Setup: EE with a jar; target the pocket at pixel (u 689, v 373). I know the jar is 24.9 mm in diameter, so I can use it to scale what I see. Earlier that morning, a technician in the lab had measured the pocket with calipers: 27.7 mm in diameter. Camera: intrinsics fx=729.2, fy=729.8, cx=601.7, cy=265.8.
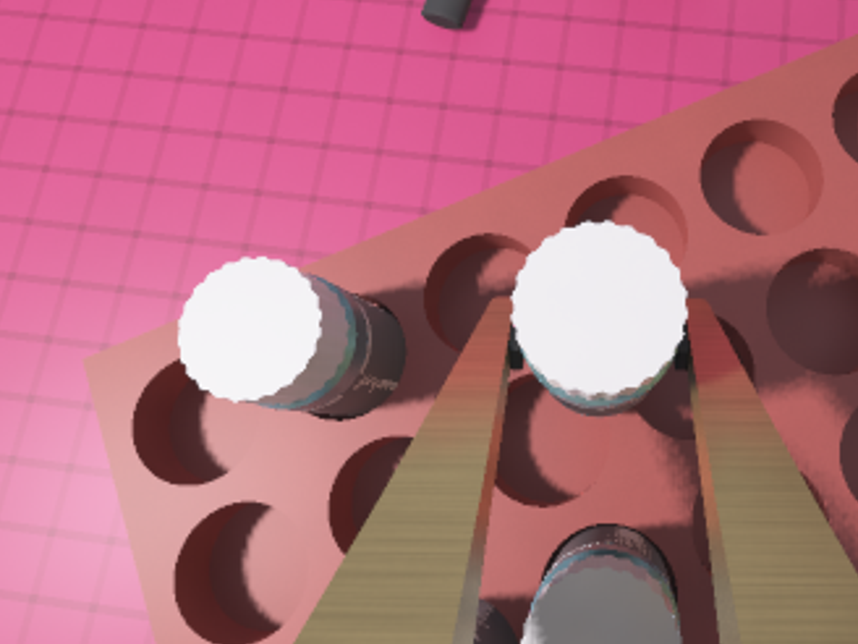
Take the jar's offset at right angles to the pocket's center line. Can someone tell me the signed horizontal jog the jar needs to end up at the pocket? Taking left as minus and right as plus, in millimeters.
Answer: +18.9 mm
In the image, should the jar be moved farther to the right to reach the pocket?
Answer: Yes
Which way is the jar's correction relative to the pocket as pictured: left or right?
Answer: Right
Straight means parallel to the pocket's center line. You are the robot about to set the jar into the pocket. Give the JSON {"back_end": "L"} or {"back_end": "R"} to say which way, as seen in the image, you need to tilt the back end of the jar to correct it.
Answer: {"back_end": "L"}
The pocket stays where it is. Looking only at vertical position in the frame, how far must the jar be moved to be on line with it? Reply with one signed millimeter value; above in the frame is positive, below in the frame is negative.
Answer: -3.1 mm
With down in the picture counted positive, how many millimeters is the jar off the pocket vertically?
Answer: -3.1 mm
